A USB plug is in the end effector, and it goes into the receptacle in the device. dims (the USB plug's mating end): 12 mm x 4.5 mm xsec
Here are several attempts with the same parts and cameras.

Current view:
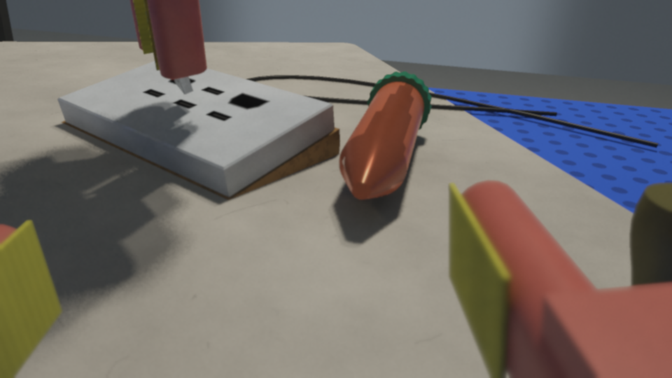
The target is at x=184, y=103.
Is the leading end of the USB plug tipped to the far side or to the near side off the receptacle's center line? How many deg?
Far side, 7°
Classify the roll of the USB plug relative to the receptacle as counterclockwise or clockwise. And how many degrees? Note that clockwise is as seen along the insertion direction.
Clockwise, 21°
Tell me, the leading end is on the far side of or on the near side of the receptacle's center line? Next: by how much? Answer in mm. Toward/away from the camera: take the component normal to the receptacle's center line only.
Near side, 1.3 mm
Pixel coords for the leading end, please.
x=184, y=87

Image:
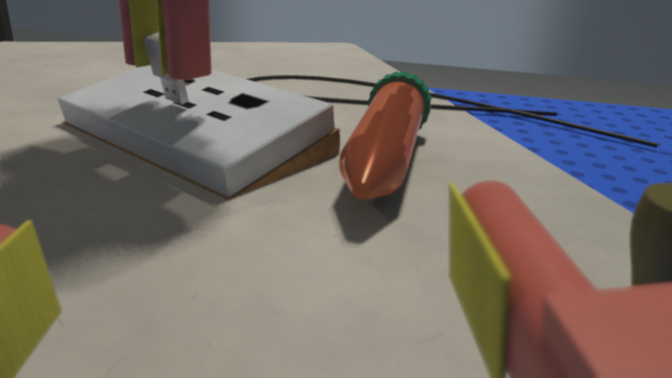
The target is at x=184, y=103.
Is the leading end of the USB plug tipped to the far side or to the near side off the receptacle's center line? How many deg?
Far side, 1°
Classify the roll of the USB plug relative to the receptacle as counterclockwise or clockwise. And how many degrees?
0°
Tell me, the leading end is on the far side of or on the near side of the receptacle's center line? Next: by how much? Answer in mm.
Near side, 1.9 mm
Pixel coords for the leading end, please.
x=177, y=100

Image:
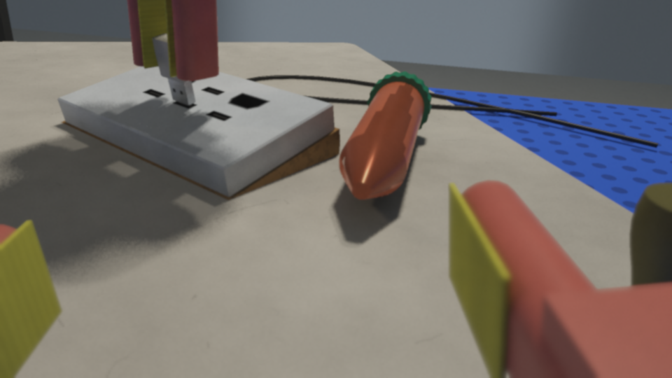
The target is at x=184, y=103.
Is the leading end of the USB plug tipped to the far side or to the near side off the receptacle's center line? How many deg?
0°
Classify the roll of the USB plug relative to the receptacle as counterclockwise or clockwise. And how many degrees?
0°
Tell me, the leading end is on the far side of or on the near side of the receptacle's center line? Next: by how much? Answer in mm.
0.0 mm
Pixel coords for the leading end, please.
x=184, y=101

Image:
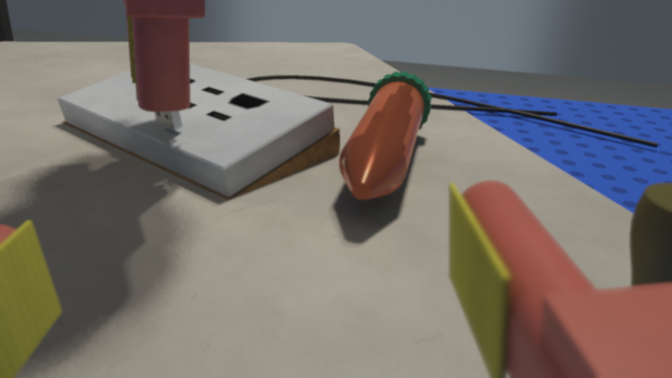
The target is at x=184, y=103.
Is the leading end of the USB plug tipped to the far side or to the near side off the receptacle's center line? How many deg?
Near side, 1°
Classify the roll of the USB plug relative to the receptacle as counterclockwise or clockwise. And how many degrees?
Counterclockwise, 1°
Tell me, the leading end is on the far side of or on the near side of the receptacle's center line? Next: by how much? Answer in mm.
Near side, 25.0 mm
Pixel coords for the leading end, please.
x=170, y=125

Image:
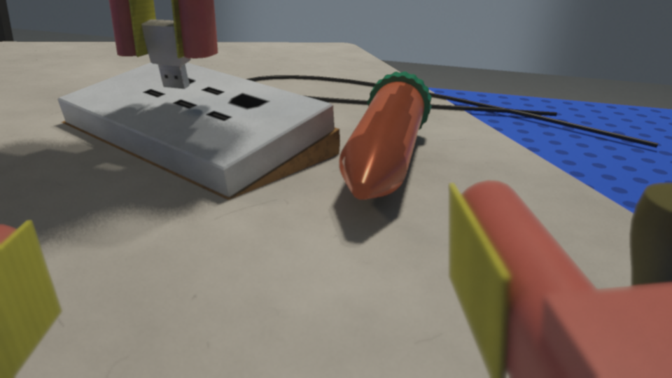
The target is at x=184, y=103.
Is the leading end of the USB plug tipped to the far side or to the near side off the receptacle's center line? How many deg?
0°
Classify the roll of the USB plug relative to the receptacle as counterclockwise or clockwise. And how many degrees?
Counterclockwise, 19°
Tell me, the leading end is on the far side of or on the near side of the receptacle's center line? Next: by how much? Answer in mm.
Far side, 4.1 mm
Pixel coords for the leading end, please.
x=176, y=86

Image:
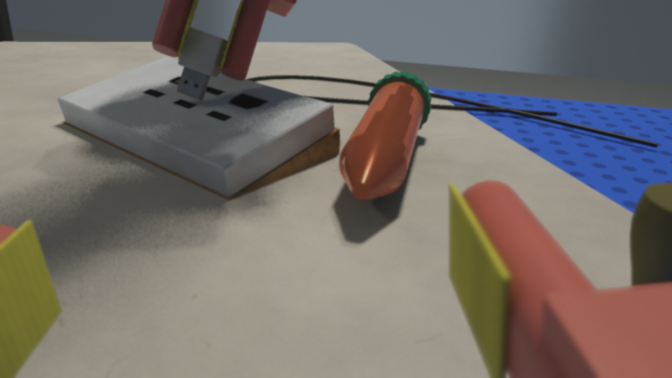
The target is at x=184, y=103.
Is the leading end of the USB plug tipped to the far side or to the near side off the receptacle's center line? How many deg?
Near side, 18°
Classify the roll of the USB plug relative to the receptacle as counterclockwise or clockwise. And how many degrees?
Counterclockwise, 23°
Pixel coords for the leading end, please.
x=189, y=96

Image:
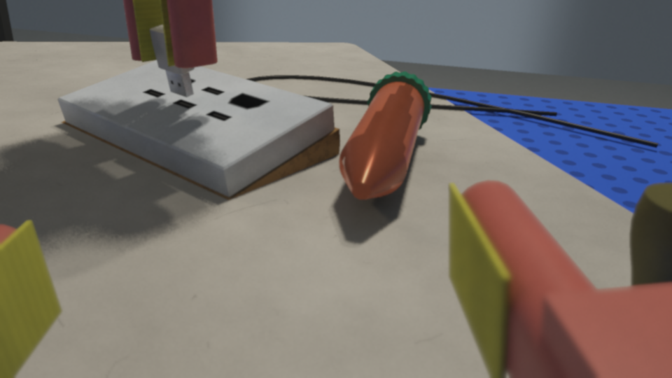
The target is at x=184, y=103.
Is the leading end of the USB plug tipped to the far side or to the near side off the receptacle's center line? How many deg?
0°
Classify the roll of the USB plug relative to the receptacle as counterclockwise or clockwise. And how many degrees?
0°
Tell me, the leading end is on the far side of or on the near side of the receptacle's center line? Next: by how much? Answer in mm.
Far side, 0.1 mm
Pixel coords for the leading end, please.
x=182, y=93

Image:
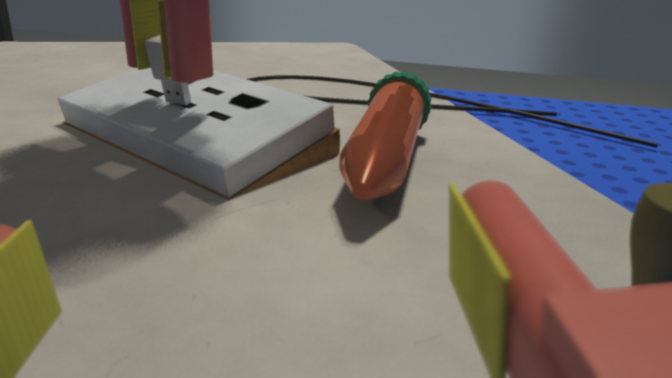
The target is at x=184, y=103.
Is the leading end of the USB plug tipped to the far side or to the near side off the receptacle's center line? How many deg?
0°
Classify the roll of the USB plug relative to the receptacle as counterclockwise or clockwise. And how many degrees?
Counterclockwise, 13°
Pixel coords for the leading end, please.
x=178, y=102
